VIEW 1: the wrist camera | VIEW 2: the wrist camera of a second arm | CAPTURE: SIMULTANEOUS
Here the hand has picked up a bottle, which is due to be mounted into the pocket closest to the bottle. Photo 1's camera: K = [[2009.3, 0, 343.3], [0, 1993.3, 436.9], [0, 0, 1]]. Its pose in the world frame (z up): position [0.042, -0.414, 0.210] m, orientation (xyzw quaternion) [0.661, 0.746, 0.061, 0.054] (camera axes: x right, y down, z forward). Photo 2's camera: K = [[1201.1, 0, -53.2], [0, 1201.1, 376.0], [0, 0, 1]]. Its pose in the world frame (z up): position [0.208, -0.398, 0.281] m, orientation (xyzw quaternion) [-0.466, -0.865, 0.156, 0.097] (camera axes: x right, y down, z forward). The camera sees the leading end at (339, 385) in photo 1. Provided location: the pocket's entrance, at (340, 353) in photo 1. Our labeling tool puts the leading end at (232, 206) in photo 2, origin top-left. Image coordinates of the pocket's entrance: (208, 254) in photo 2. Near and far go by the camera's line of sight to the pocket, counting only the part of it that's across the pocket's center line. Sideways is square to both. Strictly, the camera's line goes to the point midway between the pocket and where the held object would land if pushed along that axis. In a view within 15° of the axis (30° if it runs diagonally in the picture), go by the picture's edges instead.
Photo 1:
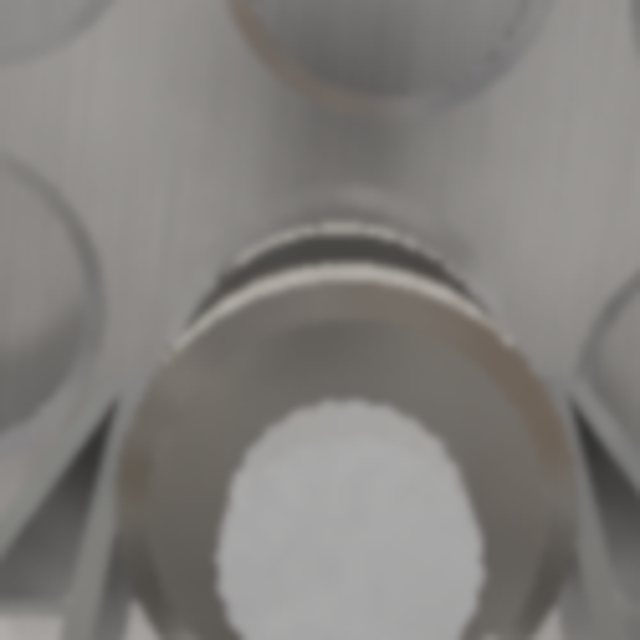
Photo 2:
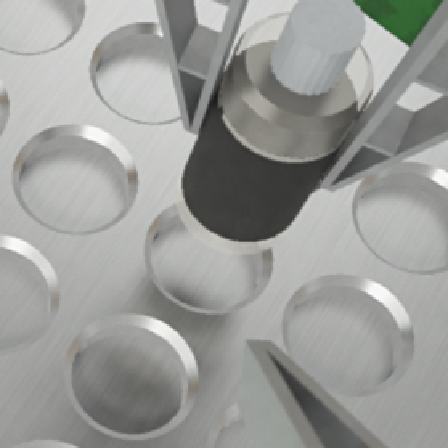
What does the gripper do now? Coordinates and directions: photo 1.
It's lined up and straight, so slide it straight in.
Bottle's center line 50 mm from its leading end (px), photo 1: (347, 510)
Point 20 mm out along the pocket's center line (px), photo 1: (339, 382)
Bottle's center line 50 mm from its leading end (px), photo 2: (303, 70)
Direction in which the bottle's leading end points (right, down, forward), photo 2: [-0.03, 0.35, 0.93]
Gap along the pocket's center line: 22.8 mm
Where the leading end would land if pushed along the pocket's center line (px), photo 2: (208, 253)
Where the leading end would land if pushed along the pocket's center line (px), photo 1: (340, 351)
